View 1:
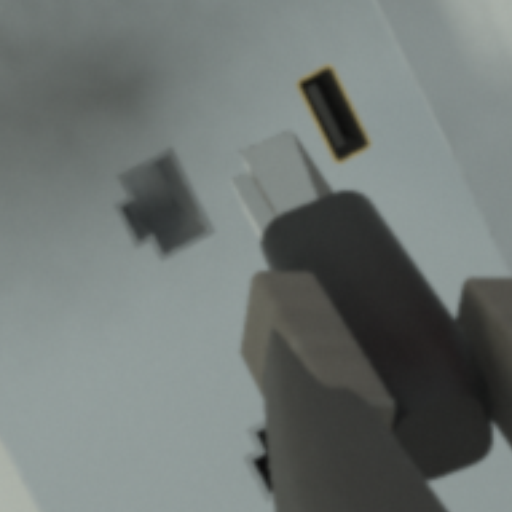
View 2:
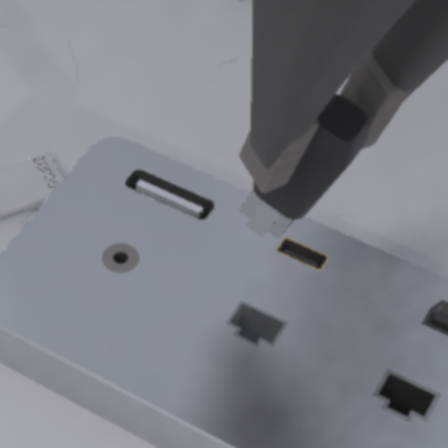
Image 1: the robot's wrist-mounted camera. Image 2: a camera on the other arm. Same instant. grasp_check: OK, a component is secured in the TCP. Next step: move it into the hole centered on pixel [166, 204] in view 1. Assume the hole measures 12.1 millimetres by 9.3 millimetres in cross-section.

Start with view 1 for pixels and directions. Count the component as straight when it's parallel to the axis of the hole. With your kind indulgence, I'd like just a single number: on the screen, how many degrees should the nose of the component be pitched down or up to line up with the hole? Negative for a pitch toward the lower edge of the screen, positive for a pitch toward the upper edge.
-19°
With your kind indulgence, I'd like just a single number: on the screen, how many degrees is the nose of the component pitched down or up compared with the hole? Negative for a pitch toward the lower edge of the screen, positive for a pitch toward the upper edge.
+19°
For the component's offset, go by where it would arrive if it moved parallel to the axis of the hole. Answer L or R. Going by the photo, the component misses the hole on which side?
R
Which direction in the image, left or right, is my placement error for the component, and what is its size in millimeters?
Right, 5 mm
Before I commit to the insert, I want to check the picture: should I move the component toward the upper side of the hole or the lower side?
Move it toward the lower side in the picture.
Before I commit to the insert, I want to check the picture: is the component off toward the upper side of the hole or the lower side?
It's off toward the upper side in the picture.
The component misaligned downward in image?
No
